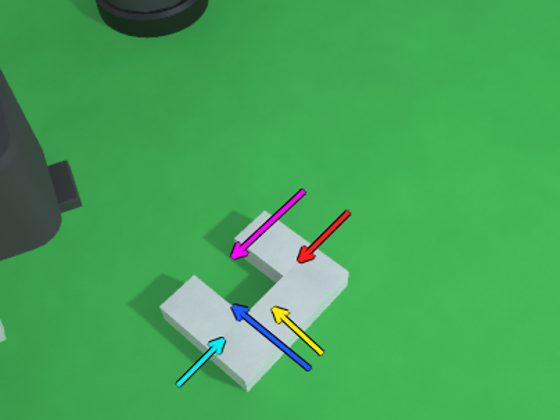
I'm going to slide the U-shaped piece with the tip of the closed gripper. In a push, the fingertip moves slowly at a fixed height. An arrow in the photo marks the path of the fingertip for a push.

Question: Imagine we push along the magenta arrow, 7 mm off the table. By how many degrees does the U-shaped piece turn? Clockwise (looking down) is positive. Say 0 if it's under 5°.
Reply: -25
